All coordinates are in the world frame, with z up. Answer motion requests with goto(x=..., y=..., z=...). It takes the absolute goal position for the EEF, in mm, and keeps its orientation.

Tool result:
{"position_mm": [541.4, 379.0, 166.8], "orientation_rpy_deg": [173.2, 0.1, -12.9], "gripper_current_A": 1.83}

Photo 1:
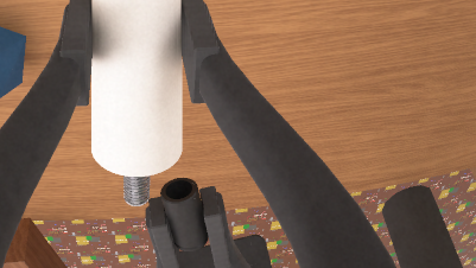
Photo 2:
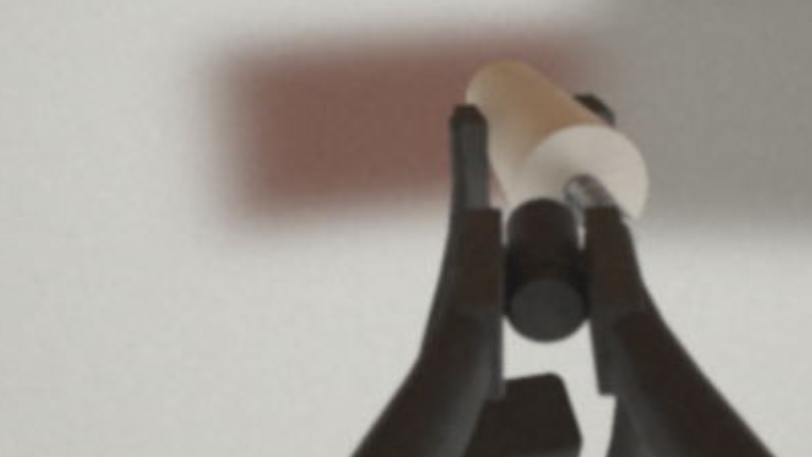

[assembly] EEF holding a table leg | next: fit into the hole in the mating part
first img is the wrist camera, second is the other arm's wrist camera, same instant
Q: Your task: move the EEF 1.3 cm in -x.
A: goto(x=528.4, y=379.0, z=166.8)
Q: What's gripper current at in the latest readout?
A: 1.83 A
